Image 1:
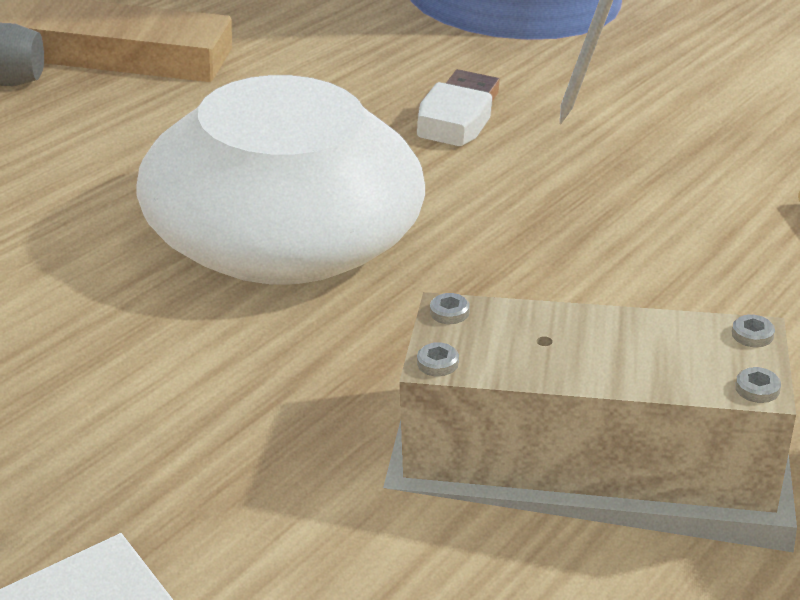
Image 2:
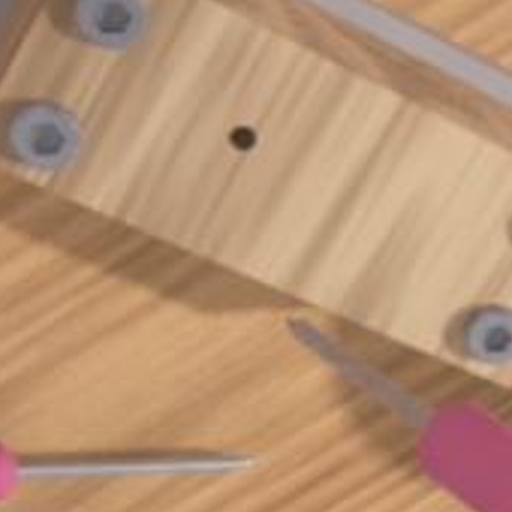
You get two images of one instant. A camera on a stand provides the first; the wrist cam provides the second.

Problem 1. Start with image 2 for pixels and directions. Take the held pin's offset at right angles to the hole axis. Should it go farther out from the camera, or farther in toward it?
Farther in toward the camera, 1.5 mm.
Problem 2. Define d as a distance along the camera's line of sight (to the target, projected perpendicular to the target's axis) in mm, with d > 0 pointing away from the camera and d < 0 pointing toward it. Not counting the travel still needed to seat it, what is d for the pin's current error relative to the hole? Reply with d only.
1.5
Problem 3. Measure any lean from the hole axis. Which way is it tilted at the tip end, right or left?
left
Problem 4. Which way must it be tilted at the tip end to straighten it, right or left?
right
